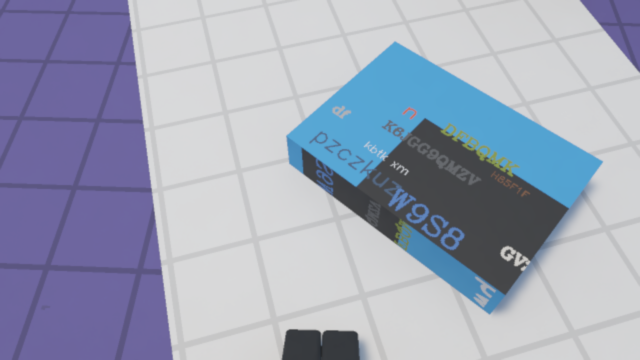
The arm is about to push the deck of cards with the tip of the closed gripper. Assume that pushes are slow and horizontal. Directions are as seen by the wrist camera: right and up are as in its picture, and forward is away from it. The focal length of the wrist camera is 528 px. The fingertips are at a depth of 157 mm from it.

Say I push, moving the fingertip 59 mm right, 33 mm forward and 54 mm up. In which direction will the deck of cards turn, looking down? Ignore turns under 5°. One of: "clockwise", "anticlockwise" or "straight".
anticlockwise

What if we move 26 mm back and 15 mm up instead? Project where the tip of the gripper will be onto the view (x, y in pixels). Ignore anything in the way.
[322, 319]

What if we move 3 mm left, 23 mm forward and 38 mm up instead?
[314, 214]
